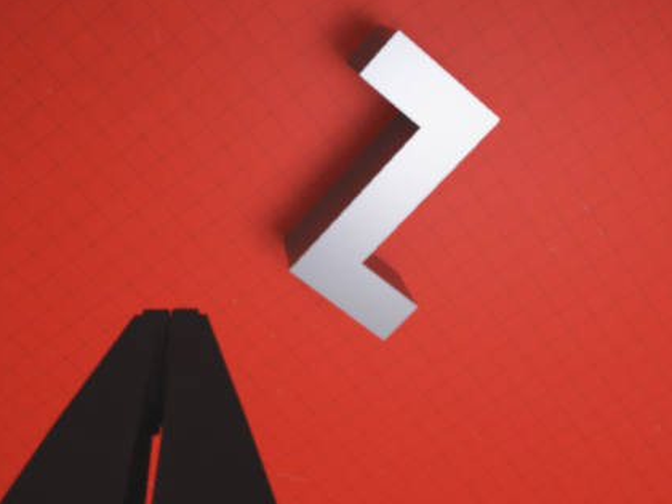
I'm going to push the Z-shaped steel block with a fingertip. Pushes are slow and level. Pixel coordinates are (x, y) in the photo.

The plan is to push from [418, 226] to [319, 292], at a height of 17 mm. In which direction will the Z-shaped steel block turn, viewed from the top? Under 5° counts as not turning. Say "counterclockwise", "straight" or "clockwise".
clockwise
